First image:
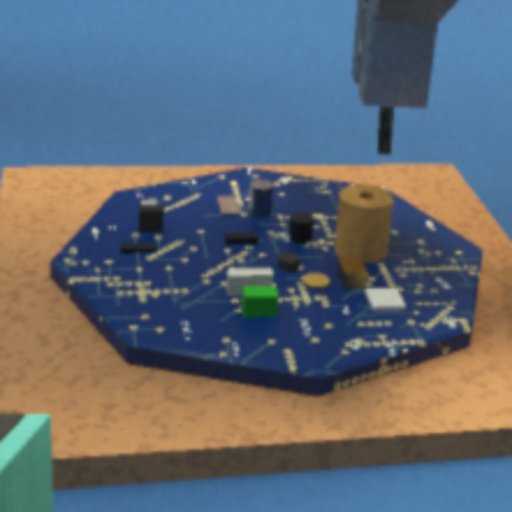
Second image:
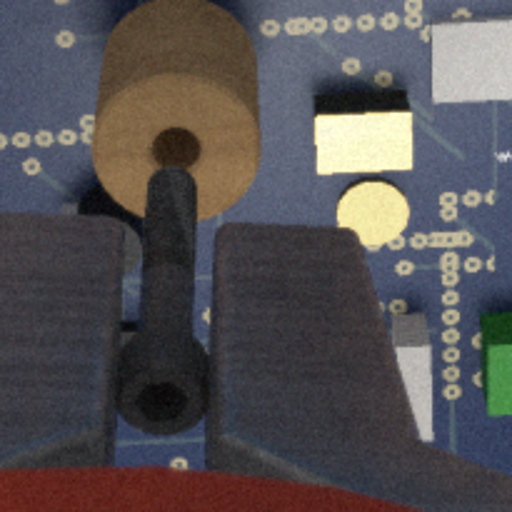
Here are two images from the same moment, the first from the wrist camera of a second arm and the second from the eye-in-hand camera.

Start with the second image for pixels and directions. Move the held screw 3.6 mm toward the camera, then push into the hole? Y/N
No. That move goes the wrong way. Swing the held screw's rear end 3 deg toward the camera, pivoting on its leading end. Shift the held screw 3.6 mm away from the camera. Then push it straight in.
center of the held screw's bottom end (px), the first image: [384, 152]
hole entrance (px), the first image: [366, 194]
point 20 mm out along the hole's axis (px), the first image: [373, 124]
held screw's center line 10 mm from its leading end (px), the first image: [386, 117]
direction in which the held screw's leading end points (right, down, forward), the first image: [-0.04, 0.94, 0.34]
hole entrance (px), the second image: [176, 151]
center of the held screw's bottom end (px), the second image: [172, 186]
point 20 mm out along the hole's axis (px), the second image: [170, 280]
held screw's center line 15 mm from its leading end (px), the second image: [166, 301]
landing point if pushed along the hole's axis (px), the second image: [175, 114]
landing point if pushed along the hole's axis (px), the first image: [379, 194]

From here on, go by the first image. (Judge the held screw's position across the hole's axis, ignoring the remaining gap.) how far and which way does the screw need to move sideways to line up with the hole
3.5 mm left
